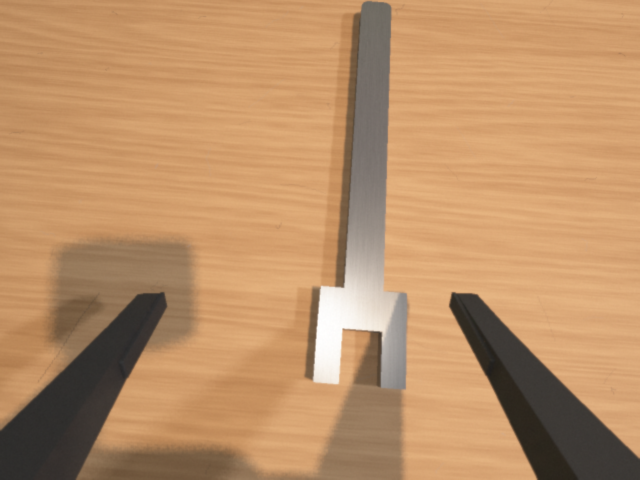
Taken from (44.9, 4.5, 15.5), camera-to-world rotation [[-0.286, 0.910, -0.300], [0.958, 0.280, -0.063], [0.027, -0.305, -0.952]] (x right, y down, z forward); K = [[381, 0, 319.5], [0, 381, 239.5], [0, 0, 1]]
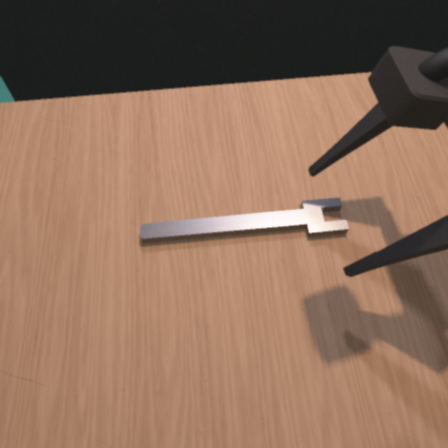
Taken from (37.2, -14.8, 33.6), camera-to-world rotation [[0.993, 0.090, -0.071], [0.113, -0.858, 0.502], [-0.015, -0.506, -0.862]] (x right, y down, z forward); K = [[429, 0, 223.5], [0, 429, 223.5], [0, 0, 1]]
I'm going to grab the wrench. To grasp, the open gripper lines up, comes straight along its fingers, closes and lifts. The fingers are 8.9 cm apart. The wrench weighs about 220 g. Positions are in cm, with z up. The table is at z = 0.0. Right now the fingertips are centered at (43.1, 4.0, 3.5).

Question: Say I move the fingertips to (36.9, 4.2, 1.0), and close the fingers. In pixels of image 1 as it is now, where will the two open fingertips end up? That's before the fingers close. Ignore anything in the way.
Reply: (252, 169) and (460, 171)

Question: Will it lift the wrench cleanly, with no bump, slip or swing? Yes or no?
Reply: Yes
